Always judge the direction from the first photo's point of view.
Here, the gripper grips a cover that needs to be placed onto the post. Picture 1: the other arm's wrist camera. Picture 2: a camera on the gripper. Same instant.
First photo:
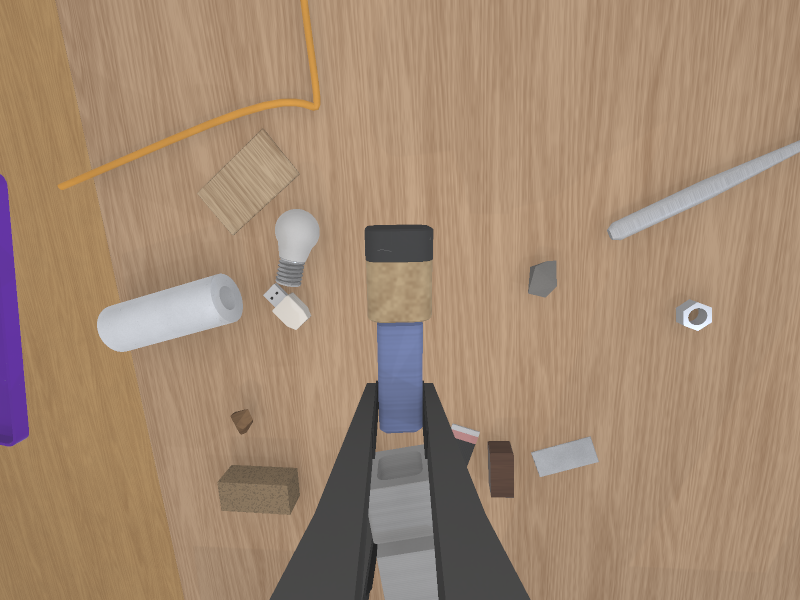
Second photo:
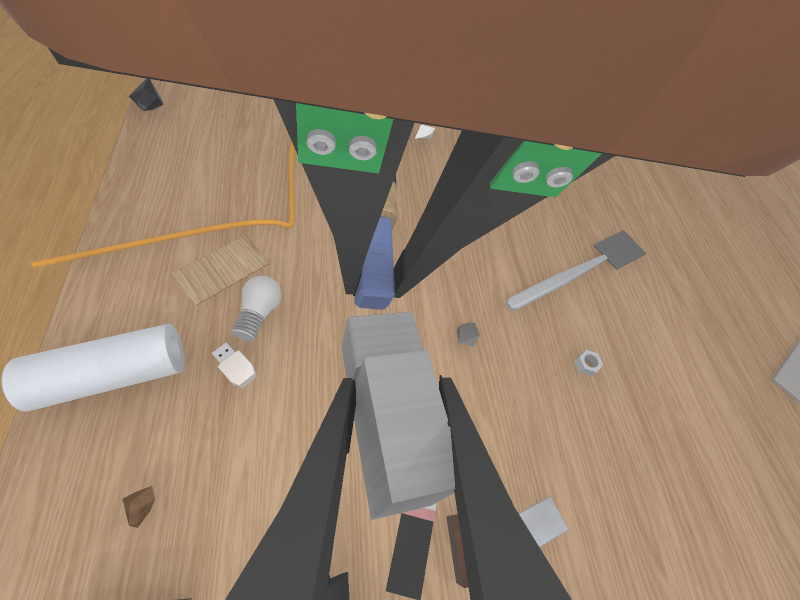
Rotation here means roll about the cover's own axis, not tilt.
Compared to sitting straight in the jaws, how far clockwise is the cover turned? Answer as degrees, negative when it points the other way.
-12.2
